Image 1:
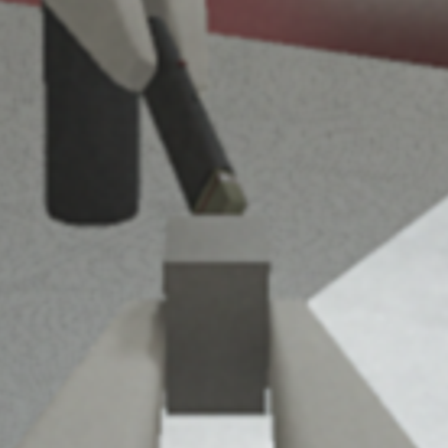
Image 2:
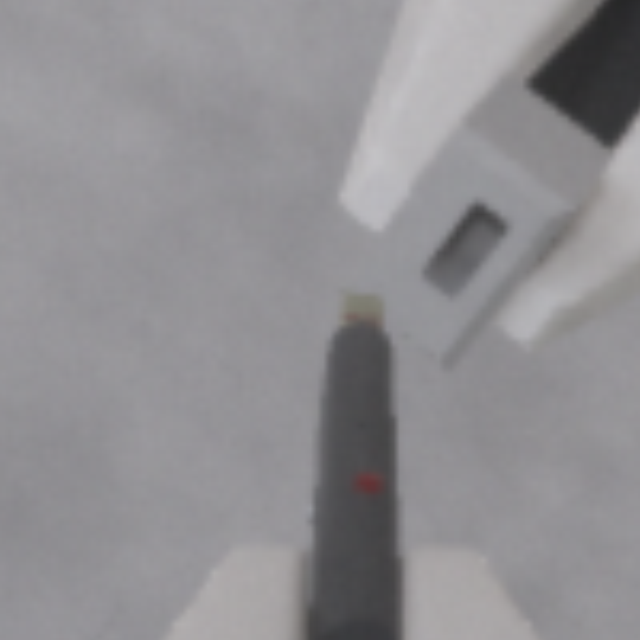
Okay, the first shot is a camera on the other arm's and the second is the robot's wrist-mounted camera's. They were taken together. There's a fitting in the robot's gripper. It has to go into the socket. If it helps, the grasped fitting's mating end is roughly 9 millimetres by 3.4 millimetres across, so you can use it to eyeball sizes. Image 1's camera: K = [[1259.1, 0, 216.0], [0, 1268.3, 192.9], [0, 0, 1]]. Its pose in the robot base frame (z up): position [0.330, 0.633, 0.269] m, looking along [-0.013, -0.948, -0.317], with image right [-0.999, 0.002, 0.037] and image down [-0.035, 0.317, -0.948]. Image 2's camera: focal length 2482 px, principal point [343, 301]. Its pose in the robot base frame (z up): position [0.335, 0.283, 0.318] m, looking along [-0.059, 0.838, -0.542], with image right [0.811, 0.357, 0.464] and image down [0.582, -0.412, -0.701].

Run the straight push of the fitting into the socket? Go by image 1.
No. Swing the fitting's rear end 14.0° to the right and 13.6° away from the viewer, pivoting on its leading end. Twist it 24.9° clockwise, as seen from its rear end. Shift the fitting 2.3 mm to the left and 1.8 mm toward the viewer. Then push it straight in.
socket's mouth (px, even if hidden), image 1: [210, 276]
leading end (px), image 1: [226, 225]
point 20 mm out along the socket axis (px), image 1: [211, 219]
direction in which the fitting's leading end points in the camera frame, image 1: [0.24, 0.55, -0.80]
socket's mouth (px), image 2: [465, 250]
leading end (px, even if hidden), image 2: [355, 342]
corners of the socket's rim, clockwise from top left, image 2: [475, 198], [512, 226], [454, 301], [419, 274]
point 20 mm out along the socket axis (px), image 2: [394, 337]
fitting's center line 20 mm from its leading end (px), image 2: [355, 438]
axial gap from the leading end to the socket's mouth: 21.6 mm
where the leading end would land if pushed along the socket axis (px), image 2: [434, 248]
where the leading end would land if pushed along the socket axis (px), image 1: [227, 288]

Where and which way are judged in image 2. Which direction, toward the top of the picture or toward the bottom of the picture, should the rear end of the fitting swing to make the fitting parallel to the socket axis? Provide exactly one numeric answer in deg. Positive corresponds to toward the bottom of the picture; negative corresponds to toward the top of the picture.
3.4

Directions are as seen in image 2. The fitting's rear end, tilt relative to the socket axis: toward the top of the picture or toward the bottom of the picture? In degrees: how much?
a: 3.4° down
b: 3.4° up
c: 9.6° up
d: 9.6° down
b
